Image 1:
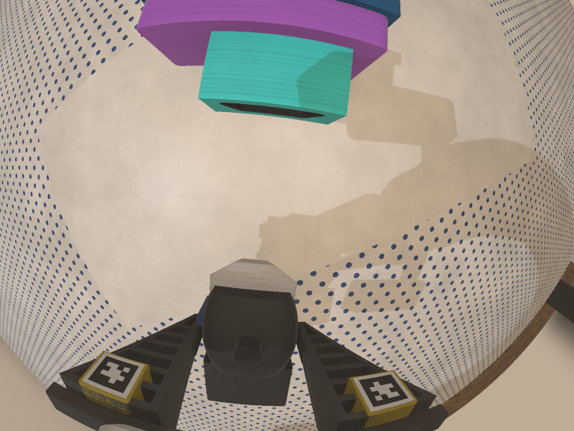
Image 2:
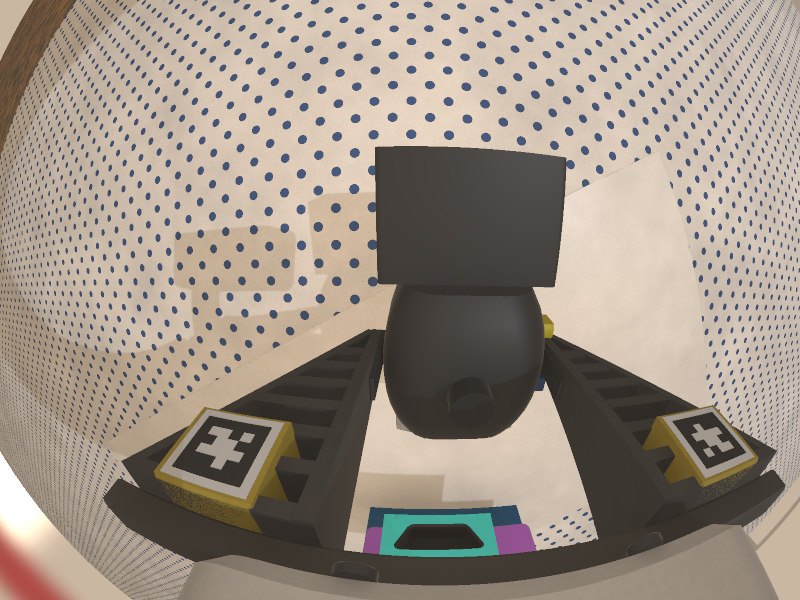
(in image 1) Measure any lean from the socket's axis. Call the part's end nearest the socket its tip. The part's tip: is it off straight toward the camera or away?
Away, by 9°.

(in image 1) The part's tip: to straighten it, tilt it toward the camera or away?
Toward, by 9°.
